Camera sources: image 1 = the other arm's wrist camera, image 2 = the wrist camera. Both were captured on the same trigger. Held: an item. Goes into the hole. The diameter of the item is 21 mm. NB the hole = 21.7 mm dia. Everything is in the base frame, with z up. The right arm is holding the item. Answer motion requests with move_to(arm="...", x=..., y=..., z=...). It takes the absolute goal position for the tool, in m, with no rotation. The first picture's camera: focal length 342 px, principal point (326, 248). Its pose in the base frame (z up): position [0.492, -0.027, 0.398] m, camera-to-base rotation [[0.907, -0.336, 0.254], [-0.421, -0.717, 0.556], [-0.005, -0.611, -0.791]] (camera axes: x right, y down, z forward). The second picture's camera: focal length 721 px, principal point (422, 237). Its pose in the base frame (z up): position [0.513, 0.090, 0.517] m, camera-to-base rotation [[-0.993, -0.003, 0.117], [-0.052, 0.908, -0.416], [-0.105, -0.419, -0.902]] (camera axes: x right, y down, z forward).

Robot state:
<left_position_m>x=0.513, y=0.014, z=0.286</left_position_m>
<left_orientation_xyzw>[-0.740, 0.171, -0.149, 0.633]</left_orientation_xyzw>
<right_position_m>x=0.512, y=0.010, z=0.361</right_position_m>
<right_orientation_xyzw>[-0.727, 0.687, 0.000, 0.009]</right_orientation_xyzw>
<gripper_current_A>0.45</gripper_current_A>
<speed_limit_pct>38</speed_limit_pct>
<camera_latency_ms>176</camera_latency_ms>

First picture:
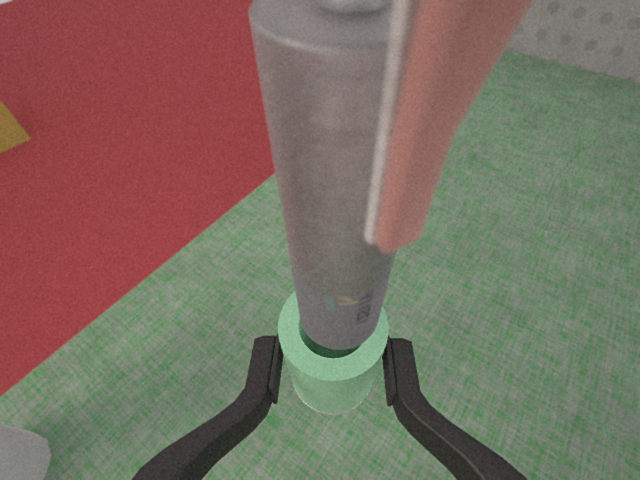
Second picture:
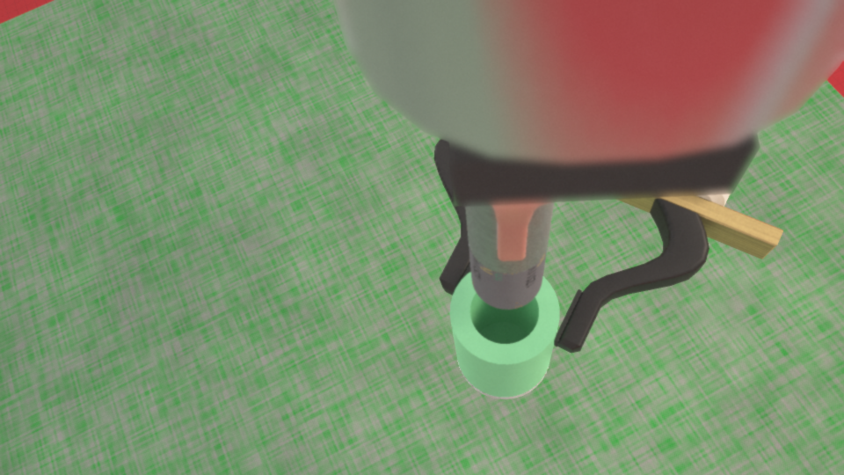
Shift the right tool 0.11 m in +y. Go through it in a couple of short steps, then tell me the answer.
Now at x=0.512, y=0.010, z=0.361
Move by x=0.000, y=0.110, z=0.000
x: 0.512 + 0.000 = 0.512
y: 0.010 + 0.110 = 0.120
z: 0.361 + 0.000 = 0.361
Answer: move_to(arm="right", x=0.512, y=0.120, z=0.361)
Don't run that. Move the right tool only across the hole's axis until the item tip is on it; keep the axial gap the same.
move_to(arm="right", x=0.513, y=0.015, z=0.361)
